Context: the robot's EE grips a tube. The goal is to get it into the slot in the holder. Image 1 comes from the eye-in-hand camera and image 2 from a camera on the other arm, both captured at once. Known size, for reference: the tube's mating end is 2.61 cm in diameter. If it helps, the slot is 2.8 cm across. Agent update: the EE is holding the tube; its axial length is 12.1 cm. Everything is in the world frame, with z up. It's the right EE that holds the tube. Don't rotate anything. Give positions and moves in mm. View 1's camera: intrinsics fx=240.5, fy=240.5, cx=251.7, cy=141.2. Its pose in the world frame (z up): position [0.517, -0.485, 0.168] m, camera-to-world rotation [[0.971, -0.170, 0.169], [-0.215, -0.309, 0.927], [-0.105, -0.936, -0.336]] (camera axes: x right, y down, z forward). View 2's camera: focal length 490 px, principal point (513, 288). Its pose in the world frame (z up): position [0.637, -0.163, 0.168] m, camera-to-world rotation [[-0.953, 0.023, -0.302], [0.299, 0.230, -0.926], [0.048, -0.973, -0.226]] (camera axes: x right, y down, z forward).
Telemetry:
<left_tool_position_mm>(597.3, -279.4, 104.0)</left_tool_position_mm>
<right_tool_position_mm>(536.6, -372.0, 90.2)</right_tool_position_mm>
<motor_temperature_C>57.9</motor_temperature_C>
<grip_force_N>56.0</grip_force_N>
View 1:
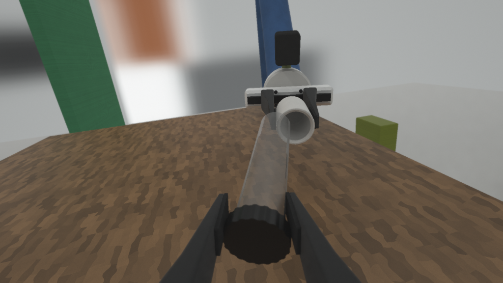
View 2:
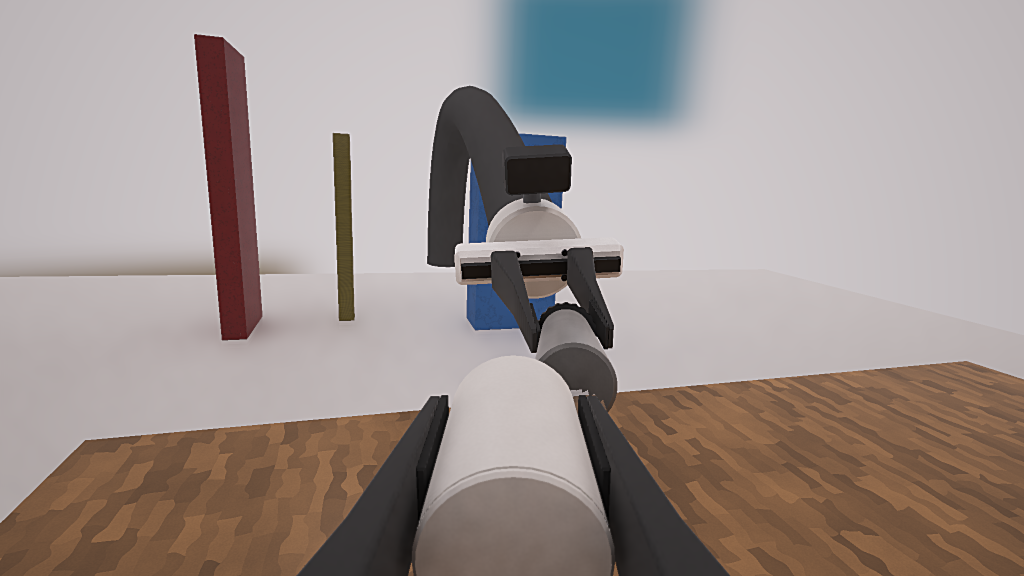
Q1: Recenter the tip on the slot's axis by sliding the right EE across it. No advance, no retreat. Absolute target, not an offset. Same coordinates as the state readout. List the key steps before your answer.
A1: Now at (536.6, -372.0, 90.2)
Move by (17.1, -5.3, -5.8)
x: 536.6 + 17.1 = 553.7
y: -372.0 - 5.3 = -377.3
z: 90.2 - 5.8 = 84.4
Final answer: (553.7, -377.3, 84.4)

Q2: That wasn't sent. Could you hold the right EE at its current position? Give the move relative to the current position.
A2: (0.0, 0.0, 0.0)
